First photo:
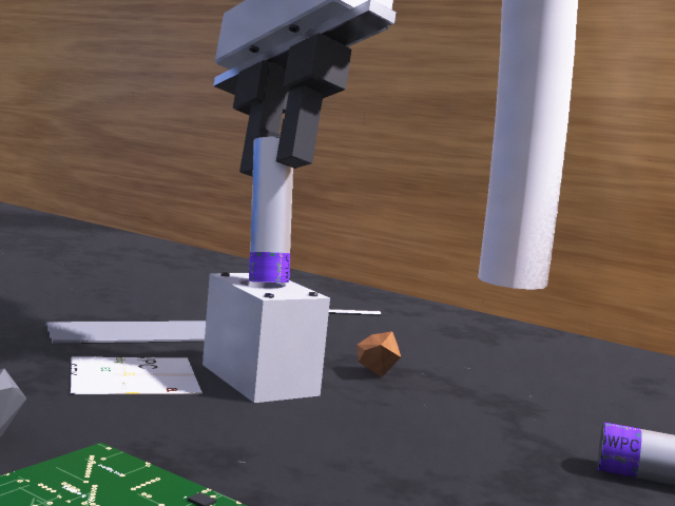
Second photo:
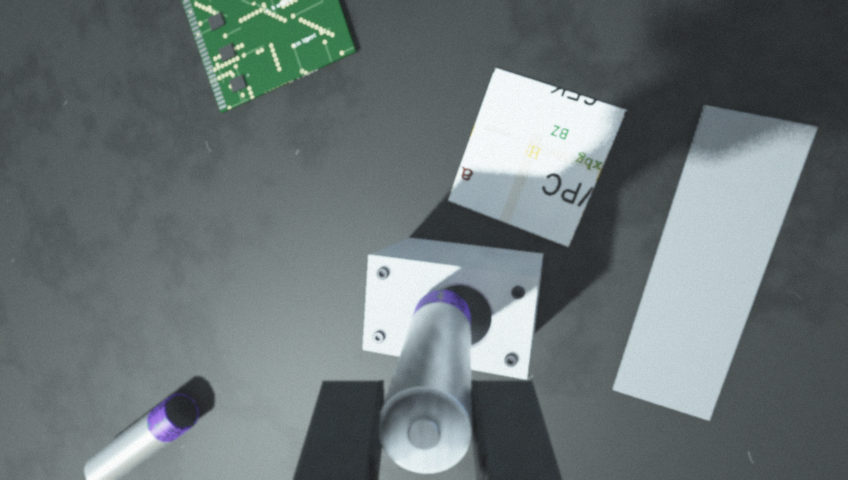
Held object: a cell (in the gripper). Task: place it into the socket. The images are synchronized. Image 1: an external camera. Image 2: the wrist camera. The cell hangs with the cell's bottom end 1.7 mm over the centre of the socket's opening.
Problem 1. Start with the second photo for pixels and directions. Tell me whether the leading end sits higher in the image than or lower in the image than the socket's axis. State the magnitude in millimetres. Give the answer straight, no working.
0 mm
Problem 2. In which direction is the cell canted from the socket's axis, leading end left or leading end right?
Left
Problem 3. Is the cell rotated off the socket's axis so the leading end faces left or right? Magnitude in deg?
10° left
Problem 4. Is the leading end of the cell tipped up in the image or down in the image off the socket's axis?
Up
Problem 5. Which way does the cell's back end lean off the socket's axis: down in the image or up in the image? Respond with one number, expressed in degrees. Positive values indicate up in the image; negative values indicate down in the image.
-3
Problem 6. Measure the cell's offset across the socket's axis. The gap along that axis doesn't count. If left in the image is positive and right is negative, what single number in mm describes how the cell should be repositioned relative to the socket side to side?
-6 mm
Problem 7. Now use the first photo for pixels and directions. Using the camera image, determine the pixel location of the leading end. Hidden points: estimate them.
[268, 282]
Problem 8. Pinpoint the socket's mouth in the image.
[262, 283]
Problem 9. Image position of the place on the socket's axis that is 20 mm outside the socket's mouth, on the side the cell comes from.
[266, 240]
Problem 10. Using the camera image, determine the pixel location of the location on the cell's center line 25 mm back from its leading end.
[270, 227]
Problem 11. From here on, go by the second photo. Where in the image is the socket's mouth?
[460, 316]
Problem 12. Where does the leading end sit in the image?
[441, 316]
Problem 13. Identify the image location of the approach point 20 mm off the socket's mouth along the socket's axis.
[446, 336]
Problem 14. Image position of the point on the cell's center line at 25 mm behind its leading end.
[437, 348]
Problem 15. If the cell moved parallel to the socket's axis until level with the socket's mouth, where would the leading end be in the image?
[443, 315]
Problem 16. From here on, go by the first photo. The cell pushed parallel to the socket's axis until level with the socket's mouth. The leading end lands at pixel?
[268, 285]
